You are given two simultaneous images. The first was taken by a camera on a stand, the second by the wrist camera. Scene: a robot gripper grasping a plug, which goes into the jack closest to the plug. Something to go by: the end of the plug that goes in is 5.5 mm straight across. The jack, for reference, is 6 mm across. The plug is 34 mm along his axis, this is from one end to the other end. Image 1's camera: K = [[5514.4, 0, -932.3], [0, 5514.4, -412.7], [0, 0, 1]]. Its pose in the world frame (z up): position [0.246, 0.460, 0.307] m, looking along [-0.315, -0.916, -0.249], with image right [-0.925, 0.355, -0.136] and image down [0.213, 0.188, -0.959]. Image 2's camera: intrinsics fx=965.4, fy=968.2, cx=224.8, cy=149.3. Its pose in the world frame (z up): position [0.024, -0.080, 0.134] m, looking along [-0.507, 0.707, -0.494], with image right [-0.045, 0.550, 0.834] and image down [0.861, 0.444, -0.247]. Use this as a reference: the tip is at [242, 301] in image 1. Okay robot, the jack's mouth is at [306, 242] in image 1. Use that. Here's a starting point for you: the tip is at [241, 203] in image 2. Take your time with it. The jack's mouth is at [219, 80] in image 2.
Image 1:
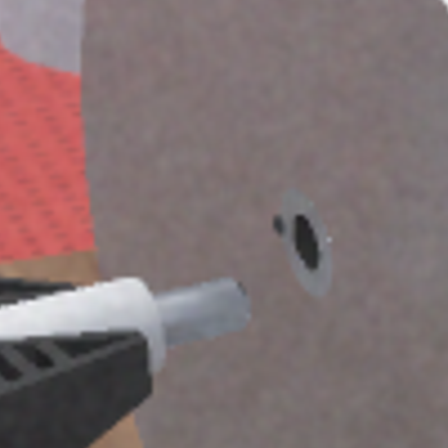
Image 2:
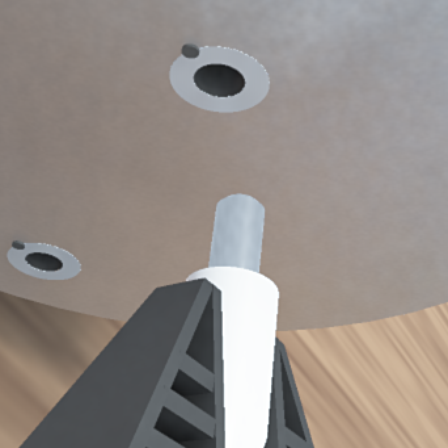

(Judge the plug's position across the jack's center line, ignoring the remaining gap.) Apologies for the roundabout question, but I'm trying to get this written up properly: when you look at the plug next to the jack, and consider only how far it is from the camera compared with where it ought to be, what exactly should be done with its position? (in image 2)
Move it closer to the camera
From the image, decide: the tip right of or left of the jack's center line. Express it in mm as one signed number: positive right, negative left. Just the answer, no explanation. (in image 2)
+4.3
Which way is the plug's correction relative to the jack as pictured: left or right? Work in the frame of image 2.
Left
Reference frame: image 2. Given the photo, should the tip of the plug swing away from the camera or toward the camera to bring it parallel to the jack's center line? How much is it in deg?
0°
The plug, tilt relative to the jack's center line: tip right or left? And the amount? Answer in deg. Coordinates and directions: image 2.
0°
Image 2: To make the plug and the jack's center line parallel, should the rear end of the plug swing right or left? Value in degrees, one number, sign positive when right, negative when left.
0
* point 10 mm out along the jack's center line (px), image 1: [218, 263]
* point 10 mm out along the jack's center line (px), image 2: [209, 151]
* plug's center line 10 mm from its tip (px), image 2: [232, 281]
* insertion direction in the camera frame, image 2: [0.11, -0.81, 0.58]
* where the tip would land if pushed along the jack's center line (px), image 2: [250, 123]
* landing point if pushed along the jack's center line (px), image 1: [344, 277]
